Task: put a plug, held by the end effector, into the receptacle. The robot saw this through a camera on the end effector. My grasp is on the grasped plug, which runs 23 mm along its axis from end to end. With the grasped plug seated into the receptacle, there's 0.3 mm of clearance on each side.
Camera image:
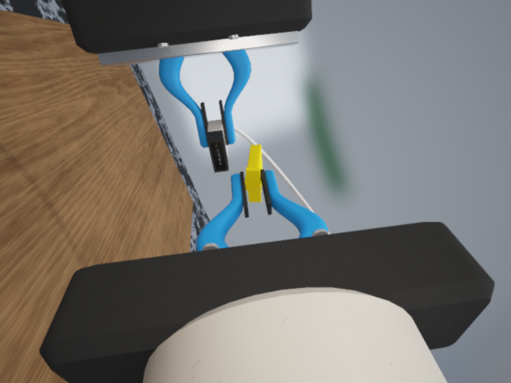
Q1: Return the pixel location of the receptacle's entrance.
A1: [218, 156]
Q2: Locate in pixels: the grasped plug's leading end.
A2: [256, 159]
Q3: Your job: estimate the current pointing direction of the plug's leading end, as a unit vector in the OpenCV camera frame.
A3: [0.04, -0.67, 0.74]
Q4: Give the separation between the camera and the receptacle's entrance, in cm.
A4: 16.3 cm
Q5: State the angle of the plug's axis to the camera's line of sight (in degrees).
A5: 35
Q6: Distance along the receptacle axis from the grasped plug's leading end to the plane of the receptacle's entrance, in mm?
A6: 10.7 mm
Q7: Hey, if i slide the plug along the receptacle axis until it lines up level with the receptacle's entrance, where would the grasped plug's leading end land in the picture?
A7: [254, 148]
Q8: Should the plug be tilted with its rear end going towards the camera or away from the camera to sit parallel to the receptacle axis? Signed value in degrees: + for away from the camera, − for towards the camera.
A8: -1
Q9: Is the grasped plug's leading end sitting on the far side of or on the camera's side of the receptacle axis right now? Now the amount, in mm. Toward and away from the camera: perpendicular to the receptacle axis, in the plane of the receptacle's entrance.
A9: 3.2 mm to the camera's side
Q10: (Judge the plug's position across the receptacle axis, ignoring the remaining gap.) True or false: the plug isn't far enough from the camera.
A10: True
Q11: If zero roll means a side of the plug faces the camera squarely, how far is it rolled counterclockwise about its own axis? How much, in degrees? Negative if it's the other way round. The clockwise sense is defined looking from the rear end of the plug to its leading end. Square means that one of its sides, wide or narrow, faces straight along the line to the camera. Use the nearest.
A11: +8
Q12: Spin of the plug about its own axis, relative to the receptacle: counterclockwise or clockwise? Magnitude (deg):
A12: 2° clockwise
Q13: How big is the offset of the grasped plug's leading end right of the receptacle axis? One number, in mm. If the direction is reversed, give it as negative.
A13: +20.3
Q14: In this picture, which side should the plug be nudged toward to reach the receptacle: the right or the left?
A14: It should be nudged toward the left.
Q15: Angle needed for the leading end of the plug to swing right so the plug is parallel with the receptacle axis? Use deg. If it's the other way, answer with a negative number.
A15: -10
